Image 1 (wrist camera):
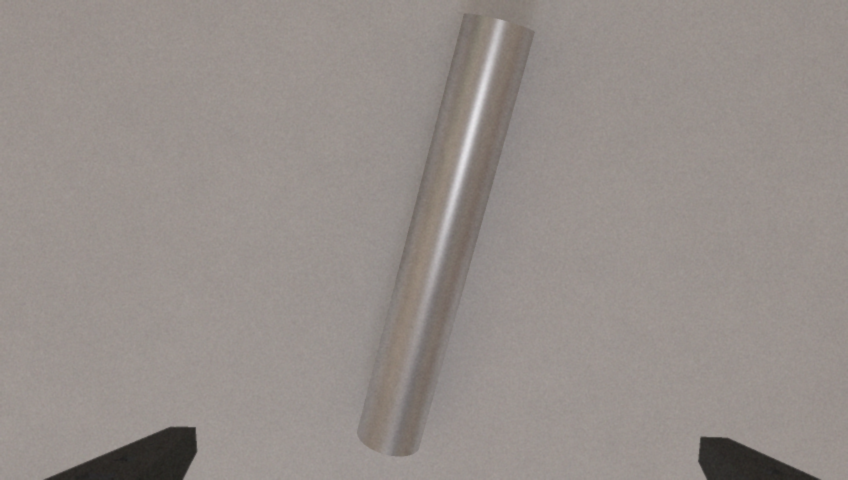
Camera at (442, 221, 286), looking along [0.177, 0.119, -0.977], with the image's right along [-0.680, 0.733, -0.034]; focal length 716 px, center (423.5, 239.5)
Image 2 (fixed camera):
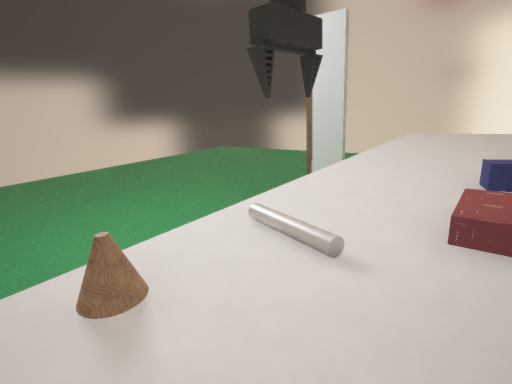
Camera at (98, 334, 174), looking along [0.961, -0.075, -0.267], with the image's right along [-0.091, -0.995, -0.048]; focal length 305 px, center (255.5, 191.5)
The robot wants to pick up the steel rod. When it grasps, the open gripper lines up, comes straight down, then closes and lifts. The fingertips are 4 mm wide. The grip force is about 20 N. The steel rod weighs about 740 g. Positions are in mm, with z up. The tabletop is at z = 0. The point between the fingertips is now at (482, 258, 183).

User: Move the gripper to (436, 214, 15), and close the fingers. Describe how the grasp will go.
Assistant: It swings in the fingers, since they grip too far from its center of mass.

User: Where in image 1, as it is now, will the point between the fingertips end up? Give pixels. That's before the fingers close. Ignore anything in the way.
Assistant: (445, 60)

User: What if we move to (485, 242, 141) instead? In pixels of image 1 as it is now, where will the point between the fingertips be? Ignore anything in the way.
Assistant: (383, 307)

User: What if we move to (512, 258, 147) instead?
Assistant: (348, 453)

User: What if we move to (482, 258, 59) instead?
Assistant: (447, 256)
